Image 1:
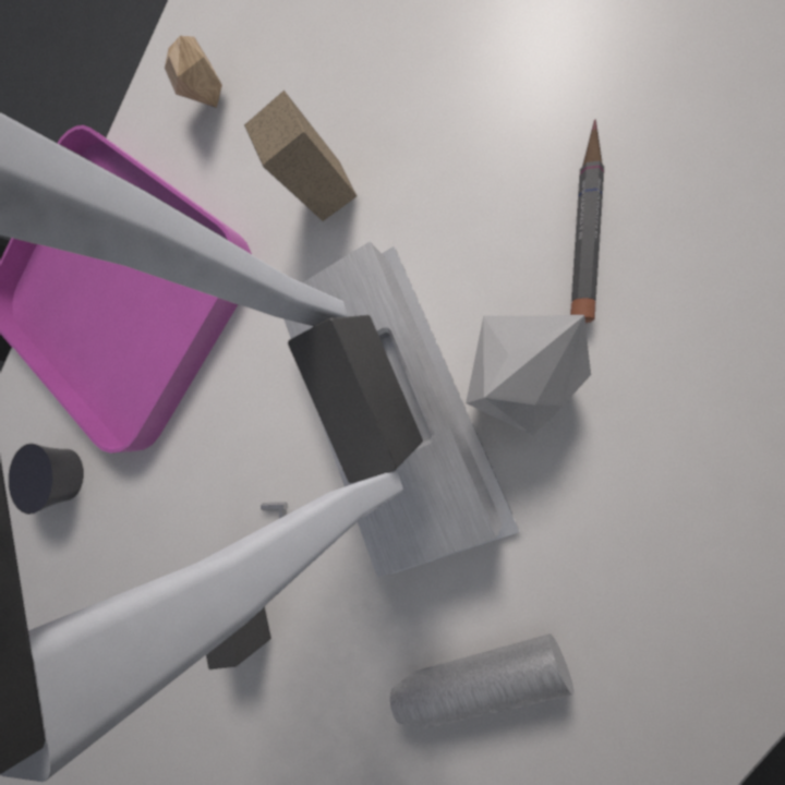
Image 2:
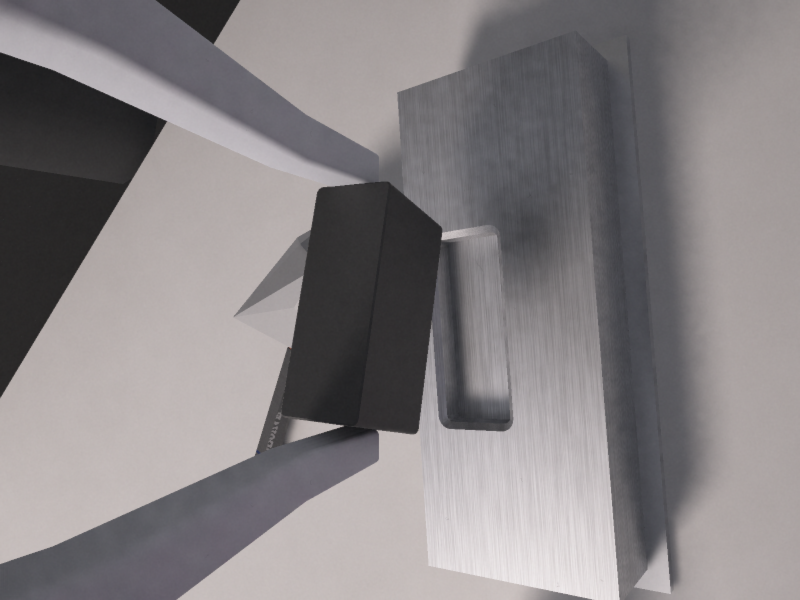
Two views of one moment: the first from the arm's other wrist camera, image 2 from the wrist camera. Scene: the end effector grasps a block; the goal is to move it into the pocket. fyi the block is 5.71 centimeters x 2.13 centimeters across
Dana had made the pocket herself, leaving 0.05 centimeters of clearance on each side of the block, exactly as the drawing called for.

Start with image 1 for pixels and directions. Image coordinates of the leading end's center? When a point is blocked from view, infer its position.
[375, 387]

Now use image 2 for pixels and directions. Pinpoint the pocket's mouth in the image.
[468, 329]

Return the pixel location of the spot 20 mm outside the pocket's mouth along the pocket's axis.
[432, 331]

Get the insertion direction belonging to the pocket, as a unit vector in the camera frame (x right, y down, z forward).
[0.59, -0.01, 0.81]

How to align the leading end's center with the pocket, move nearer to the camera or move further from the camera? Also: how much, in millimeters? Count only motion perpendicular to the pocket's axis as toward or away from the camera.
nearer, 5.0 mm

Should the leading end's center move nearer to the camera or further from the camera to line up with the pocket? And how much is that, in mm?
nearer, 5.0 mm

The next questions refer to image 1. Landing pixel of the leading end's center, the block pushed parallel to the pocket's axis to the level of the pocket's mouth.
[399, 392]

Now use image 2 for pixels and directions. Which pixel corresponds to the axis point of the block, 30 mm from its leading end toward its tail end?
[336, 298]

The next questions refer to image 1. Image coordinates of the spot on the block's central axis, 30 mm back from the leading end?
[341, 404]

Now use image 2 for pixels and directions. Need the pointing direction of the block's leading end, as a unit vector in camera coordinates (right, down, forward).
[0.46, 0.24, 0.86]

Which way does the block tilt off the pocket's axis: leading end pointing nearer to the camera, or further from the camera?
further

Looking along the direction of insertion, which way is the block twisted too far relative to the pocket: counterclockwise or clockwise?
clockwise

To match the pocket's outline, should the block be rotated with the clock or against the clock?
against

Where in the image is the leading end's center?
[396, 325]

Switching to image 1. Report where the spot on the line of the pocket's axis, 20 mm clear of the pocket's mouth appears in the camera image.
[373, 388]

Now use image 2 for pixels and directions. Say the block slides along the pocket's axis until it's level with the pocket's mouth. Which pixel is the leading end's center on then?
[453, 322]

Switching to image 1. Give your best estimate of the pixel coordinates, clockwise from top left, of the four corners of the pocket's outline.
[349, 349], [386, 329], [431, 438], [390, 455]

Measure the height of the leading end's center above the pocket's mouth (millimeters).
30.0 mm

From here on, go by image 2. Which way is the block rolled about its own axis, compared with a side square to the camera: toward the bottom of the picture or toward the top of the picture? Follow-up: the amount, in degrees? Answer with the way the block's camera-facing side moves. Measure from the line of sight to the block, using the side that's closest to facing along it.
up, 19 degrees

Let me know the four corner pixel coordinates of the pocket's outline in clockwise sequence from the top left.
[431, 240], [493, 230], [507, 425], [444, 422]

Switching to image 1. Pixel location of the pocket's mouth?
[388, 392]

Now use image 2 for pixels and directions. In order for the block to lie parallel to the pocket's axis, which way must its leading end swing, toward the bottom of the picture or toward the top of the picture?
up

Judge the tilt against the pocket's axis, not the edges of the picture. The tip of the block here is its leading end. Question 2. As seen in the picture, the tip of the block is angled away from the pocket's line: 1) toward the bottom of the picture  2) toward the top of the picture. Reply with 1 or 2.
1
